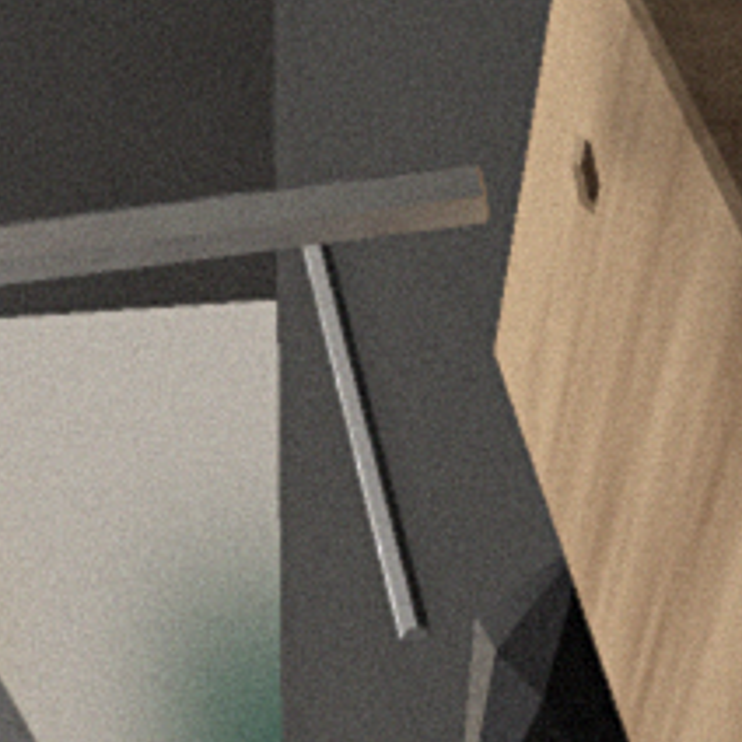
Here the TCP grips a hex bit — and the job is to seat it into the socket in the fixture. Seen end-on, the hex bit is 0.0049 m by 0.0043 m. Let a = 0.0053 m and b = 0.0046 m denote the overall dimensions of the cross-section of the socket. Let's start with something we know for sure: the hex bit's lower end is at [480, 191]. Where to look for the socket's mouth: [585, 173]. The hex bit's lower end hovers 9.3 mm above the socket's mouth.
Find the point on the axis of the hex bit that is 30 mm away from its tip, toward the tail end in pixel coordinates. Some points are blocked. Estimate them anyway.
[77, 244]
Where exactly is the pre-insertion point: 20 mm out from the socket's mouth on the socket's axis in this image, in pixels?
[320, 192]
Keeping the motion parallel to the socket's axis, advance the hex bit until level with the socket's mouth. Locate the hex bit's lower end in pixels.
[608, 182]
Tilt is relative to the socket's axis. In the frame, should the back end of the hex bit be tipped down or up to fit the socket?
up
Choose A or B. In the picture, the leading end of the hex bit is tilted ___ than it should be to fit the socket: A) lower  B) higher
B
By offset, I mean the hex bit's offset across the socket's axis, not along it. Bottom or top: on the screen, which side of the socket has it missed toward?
bottom
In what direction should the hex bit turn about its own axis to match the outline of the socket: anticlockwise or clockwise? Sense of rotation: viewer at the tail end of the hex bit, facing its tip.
clockwise
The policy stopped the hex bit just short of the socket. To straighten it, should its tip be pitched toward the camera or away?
Its tip should be pitched away from the camera.
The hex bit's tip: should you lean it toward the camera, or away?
away
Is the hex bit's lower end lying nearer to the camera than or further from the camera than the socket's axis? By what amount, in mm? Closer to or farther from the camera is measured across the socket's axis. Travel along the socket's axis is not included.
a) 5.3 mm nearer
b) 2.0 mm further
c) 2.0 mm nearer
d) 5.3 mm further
a
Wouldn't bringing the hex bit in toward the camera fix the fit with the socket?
No
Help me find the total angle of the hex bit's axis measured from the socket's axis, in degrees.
5 degrees
